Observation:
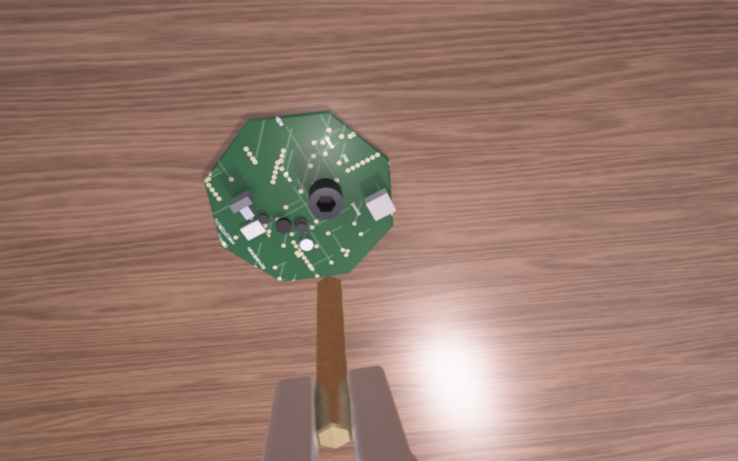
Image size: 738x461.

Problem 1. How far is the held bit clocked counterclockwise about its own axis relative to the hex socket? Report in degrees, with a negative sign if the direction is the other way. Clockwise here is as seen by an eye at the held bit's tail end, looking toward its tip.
-23

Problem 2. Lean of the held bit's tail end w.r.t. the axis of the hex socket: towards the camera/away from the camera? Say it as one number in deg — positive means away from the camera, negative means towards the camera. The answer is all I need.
2

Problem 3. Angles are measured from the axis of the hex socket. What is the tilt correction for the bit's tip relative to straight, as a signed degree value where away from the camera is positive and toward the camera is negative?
+2°

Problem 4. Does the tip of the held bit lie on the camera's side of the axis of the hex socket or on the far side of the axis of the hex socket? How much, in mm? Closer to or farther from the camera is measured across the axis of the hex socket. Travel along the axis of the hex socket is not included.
0 mm
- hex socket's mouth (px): (326, 204)
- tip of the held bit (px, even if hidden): (329, 285)
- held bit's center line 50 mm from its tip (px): (333, 415)
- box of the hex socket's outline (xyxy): [316, 195, 335, 212]
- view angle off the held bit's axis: 37°
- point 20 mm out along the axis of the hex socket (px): (327, 224)
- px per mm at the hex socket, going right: 2.3
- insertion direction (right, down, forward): [-0.11, -0.46, 0.88]
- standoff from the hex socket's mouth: 63 mm
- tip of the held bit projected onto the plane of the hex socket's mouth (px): (324, 204)
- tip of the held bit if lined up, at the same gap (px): (331, 284)
